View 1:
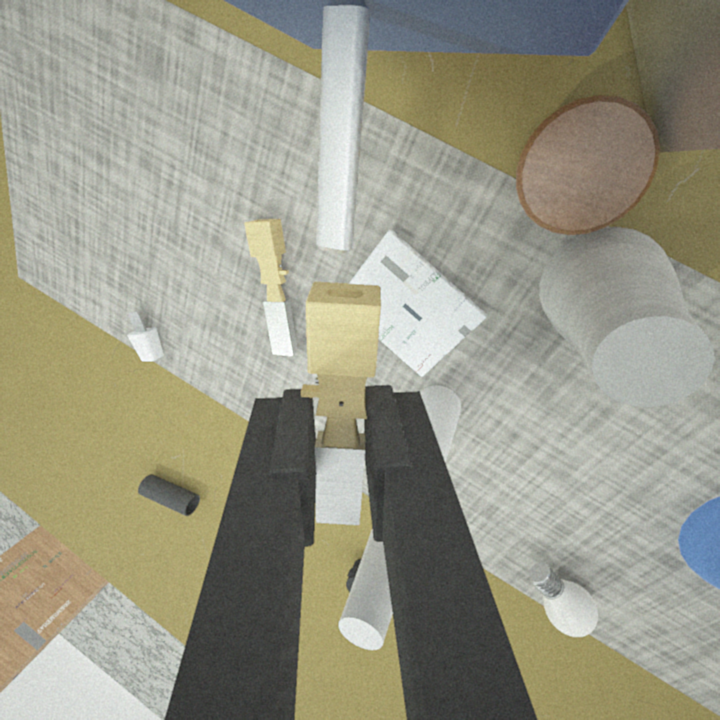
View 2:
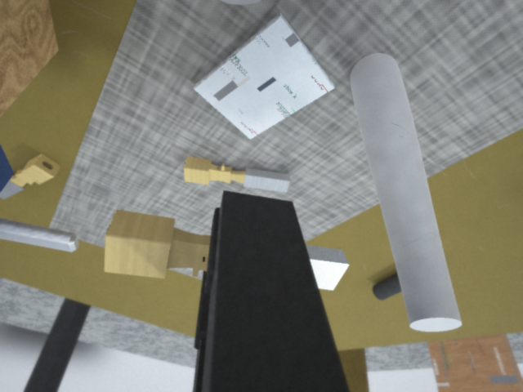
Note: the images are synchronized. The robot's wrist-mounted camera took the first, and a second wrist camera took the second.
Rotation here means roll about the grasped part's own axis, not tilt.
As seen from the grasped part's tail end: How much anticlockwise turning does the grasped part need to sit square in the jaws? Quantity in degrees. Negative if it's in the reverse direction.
-6.0
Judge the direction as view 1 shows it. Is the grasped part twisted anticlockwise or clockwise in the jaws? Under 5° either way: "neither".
Clockwise
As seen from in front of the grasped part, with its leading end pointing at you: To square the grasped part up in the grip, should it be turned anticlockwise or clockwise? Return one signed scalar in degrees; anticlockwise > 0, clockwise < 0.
+6.0
